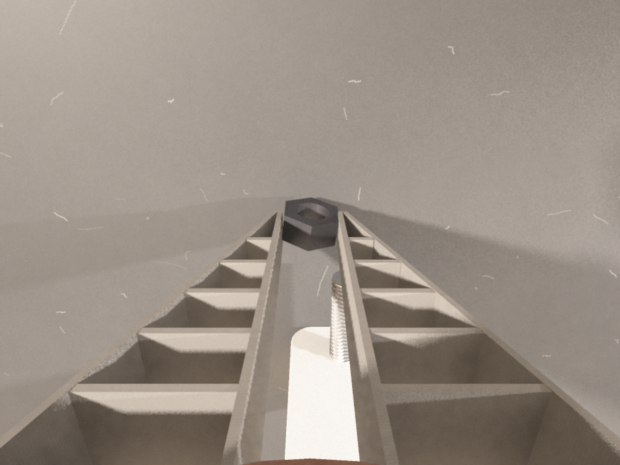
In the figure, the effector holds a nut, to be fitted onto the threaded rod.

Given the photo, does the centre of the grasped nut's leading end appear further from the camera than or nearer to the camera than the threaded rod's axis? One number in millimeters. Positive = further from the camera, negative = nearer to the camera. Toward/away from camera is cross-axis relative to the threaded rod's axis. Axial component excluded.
2

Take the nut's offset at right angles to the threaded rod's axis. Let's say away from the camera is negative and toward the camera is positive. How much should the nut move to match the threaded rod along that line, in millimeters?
+2 mm

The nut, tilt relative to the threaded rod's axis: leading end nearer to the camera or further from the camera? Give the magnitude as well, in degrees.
0°

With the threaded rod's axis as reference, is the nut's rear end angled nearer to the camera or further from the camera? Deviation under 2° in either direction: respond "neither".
neither

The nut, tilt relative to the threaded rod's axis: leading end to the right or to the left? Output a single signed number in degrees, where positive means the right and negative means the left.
-7

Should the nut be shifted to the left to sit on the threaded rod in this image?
No

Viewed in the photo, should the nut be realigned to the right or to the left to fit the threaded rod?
Right
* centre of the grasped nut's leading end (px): [308, 235]
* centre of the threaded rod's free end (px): [347, 277]
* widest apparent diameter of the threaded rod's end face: 30 px
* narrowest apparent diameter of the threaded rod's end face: 18 px
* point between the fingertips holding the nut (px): [309, 225]
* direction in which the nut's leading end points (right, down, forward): [-0.13, 0.85, 0.51]
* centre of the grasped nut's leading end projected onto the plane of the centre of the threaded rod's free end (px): [308, 273]
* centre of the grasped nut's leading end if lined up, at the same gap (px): [349, 239]
